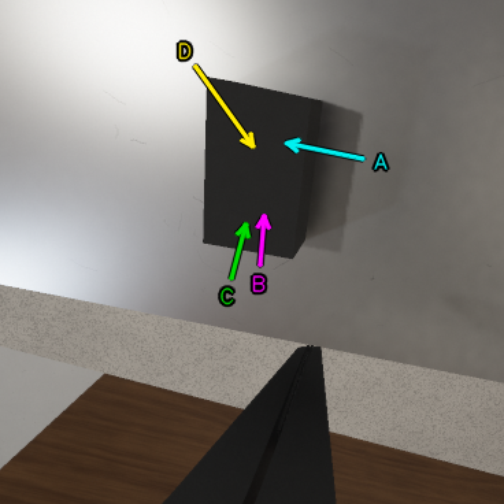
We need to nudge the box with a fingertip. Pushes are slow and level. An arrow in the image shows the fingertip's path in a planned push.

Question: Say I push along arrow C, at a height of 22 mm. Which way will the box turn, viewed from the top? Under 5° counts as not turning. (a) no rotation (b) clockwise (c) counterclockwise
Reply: a

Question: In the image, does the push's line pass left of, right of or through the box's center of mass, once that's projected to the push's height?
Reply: Through it

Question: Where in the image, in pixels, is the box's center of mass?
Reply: [263, 170]

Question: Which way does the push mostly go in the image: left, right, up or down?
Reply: up

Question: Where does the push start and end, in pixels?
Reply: From [231, 278] to [245, 224]
